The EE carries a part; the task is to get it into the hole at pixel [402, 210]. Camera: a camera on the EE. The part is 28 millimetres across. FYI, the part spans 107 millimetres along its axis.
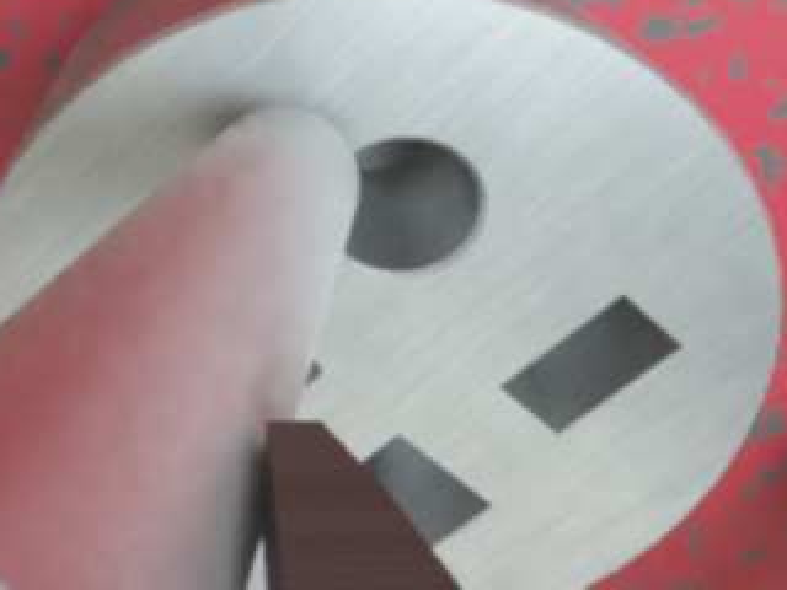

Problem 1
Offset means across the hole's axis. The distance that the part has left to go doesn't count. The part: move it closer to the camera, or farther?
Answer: Farther
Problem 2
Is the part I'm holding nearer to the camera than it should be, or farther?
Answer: It's nearer than it should be.
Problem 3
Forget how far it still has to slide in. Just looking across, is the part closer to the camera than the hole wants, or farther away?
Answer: closer
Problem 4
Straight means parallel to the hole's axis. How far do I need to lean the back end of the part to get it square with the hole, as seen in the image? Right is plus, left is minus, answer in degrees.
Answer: 9.6°
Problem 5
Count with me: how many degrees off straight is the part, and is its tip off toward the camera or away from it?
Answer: 17.7 degrees, away from the camera.
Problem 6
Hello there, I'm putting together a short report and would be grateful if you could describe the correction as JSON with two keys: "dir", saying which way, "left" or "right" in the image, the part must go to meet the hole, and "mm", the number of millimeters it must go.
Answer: {"dir": "right", "mm": 20.9}
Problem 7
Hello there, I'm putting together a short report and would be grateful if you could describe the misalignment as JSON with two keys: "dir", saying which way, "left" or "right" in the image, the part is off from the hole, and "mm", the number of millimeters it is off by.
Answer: {"dir": "left", "mm": 20.9}
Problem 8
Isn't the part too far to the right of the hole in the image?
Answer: No
